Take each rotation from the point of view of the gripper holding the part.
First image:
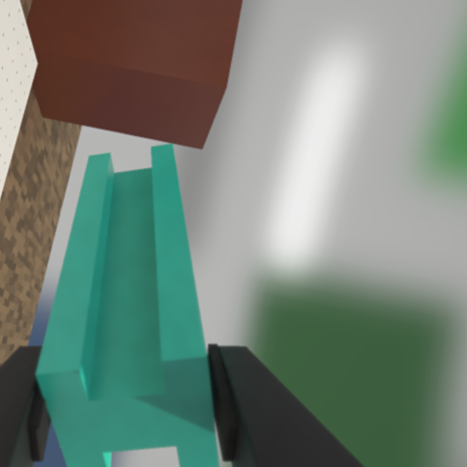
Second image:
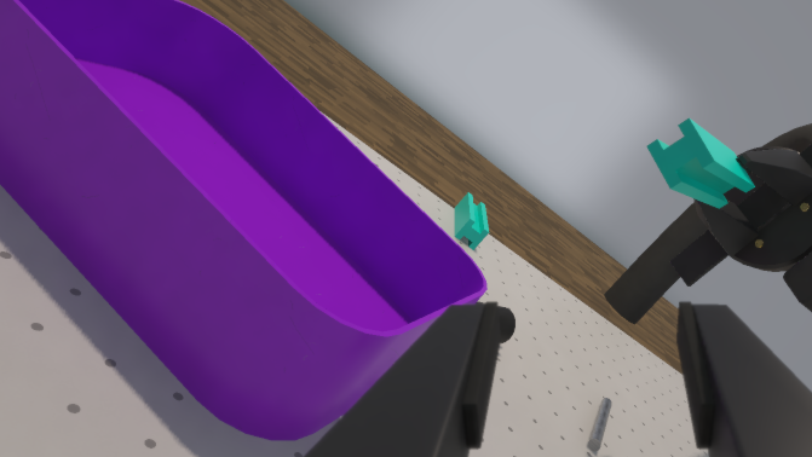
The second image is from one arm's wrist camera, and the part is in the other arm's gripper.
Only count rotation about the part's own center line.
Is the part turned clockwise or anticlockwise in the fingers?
Anticlockwise
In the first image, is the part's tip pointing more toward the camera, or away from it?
Away
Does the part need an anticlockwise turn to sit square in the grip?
No
